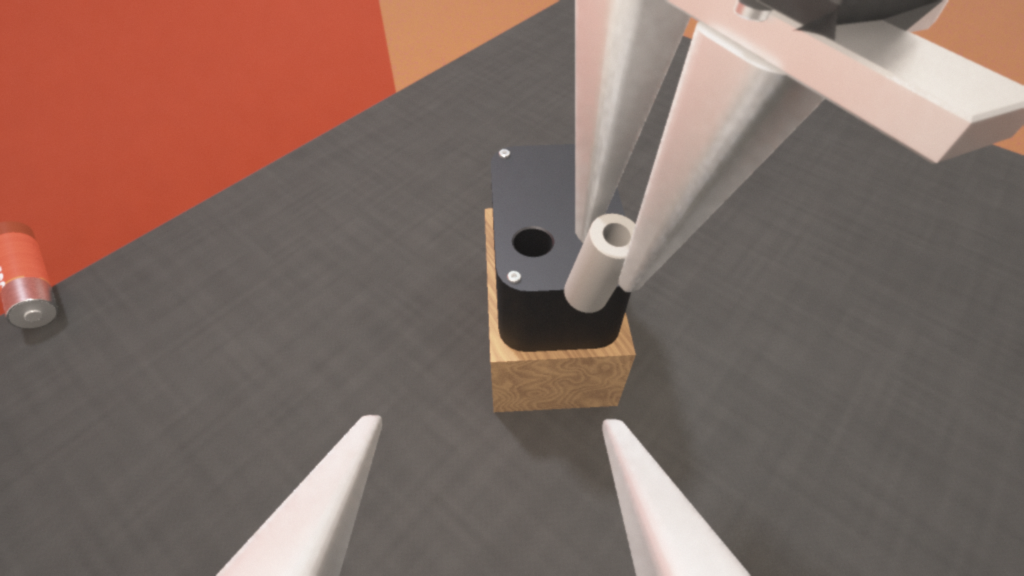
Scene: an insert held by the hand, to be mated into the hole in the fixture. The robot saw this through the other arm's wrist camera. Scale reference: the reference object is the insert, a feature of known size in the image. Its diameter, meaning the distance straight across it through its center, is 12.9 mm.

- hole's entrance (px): [533, 241]
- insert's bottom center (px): [586, 292]
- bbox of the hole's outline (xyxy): [513, 227, 552, 255]
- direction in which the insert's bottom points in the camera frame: [-0.12, 0.47, 0.88]
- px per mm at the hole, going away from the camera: 2.2
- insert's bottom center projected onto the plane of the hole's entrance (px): [582, 312]
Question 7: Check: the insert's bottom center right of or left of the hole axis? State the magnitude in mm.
right, 18.1 mm
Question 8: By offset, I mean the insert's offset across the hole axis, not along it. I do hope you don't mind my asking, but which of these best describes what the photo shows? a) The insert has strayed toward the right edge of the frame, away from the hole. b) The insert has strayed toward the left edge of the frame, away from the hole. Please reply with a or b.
a
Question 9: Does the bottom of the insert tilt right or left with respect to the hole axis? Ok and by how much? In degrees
left, 8.0 degrees
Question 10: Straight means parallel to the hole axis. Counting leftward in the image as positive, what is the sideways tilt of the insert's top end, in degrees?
-8.0°
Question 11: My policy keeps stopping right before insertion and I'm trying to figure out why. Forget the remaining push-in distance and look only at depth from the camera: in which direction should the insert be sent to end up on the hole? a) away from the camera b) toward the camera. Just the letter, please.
a
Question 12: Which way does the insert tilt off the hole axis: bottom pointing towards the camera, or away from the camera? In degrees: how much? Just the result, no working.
away, 9.4 degrees
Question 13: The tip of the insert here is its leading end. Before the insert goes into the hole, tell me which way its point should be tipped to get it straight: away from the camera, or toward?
Toward
